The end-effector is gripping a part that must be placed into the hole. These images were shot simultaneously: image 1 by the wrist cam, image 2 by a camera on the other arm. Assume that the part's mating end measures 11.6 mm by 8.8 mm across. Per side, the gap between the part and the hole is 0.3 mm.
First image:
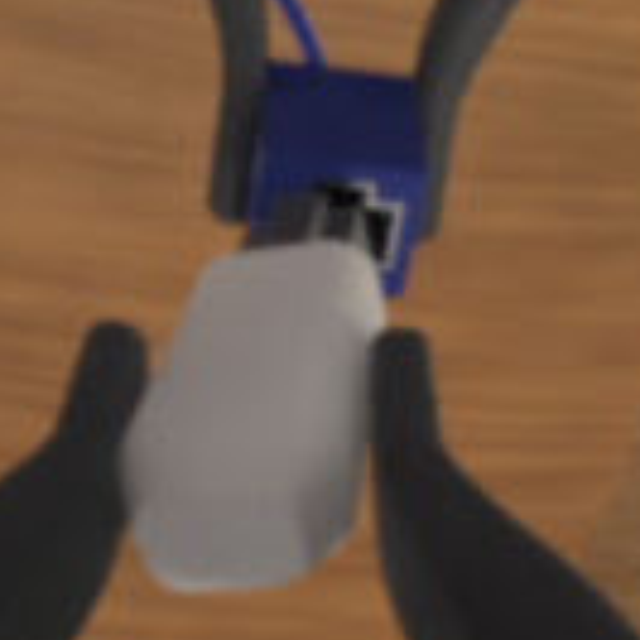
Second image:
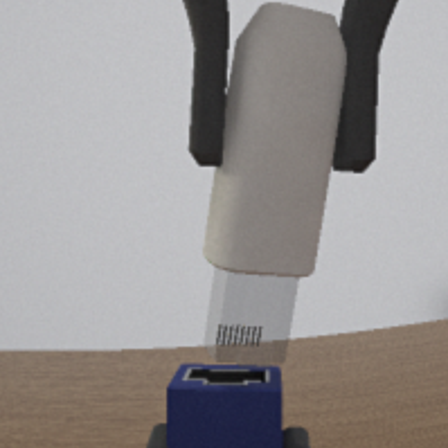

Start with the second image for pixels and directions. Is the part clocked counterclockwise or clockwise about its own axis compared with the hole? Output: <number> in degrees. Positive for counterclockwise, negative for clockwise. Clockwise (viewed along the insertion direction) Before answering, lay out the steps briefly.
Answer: Across its tip, its midline runs from [208, 354] to [277, 356]
Matched to the hole, that would run from [207, 349] to [279, 360]
So it's rolled about 21° counterclockwise
So: +21
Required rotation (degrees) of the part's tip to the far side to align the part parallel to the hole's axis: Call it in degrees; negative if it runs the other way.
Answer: -8
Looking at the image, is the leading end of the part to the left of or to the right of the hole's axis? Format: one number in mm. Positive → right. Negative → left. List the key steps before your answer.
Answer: Tip at [243, 355], hole at [227, 375]
Gap along the axis ≈ 3.5 mm
Pushed straight in, it lands at [243, 376]
Its miss has a component of 16.1 px right
Scale that way ≈ 6.29 px/mm
Offset = 16.1 / 6.29 = 2.6 mm
So: +2.6
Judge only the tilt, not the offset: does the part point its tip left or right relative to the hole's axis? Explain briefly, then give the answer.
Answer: Tip at [243, 355]
50 mm back along its center line: [292, 43]
If it were straight, that would be at [246, 47]
The difference has a component of 43.9 px right
At about 6.26 px/mm, that's 43.9 / 6.26 = 7.0 mm
Its tail end leans asin(7.0 / 50) = 8° that way, so its tip points left
So: left
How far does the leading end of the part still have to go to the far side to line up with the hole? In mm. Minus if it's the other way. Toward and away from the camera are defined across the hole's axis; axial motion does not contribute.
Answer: +0.7
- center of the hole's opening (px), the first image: [334, 231]
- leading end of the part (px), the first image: [310, 241]
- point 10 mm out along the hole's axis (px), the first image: [337, 282]
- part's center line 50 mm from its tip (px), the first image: [231, 505]
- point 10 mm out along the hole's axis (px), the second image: [227, 315]
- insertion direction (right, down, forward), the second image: [0.00, 0.98, -0.22]
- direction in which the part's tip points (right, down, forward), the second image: [-0.15, 0.98, -0.09]
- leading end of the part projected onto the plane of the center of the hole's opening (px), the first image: [310, 223]
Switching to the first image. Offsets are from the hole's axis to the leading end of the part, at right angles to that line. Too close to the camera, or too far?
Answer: Too close.
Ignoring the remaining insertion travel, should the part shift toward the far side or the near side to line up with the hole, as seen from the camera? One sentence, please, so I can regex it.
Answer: It should shift toward the far side.
